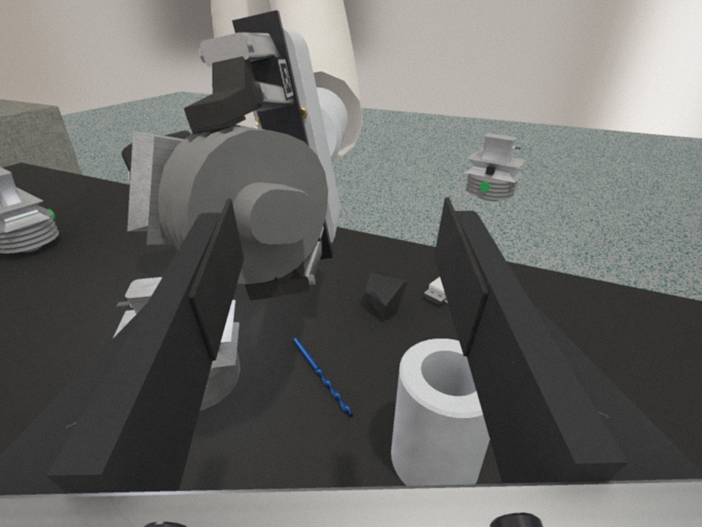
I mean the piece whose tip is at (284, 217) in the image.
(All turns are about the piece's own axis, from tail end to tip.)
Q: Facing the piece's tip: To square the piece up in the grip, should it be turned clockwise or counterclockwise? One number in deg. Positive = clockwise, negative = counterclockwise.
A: -23

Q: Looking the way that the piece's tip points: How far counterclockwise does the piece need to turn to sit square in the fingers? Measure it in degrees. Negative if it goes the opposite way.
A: -23
